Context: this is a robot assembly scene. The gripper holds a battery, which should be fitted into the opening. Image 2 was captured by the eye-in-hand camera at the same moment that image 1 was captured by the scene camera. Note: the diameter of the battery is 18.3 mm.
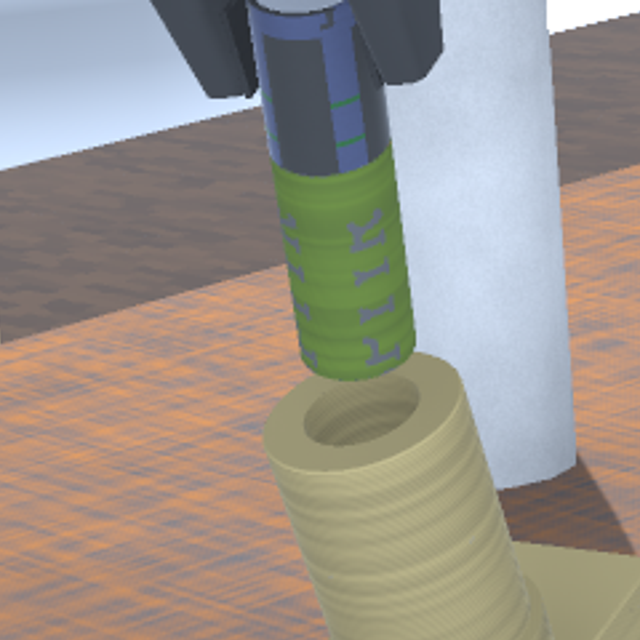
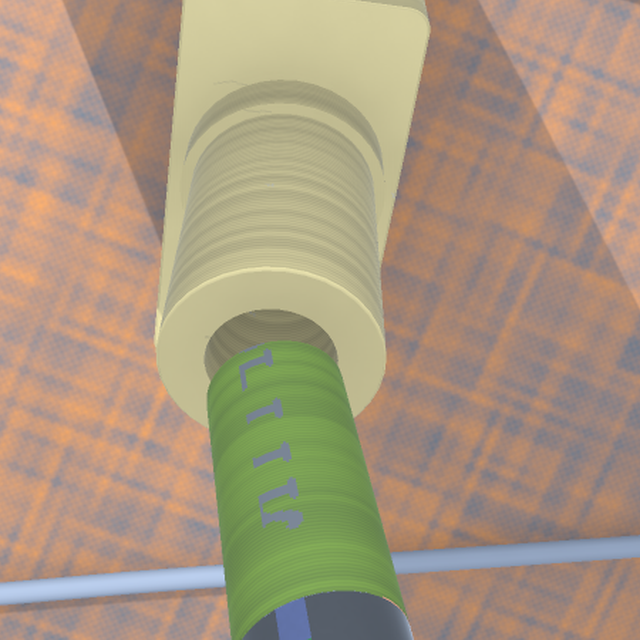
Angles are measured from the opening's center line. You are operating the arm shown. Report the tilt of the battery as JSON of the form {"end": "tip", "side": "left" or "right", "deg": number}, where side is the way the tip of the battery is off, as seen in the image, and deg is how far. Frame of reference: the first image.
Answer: {"end": "tip", "side": "left", "deg": 8}

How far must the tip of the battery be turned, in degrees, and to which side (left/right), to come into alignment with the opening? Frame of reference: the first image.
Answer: 8 degrees, right
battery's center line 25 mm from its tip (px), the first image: [339, 213]
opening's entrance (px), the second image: [271, 362]
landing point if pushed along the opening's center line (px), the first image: [374, 397]
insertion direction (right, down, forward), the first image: [0.31, 0.75, 0.59]
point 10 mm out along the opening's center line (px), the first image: [344, 357]

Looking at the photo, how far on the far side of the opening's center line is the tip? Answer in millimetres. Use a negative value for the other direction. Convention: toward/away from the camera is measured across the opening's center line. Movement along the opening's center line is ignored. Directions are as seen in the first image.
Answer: 2.2
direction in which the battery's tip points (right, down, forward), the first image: [0.16, 0.72, 0.67]
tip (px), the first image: [358, 347]
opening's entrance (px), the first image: [361, 409]
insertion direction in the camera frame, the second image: [-0.01, -0.48, 0.88]

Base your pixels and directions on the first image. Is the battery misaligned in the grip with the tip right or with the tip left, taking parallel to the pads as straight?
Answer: left
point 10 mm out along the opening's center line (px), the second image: [267, 412]
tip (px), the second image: [275, 392]

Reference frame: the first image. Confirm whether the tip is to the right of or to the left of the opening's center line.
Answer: right

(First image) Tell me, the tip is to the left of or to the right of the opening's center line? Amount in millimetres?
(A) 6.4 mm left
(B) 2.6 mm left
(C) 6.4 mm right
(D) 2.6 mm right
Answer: D

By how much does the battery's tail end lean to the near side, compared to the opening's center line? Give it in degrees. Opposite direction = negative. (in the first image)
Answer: 6
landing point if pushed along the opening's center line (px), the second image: [278, 344]

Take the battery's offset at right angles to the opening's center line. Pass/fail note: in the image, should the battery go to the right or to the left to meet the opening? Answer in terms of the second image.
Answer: To the left

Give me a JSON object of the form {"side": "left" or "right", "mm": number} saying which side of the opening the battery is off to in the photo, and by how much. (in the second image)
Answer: {"side": "right", "mm": 0.8}
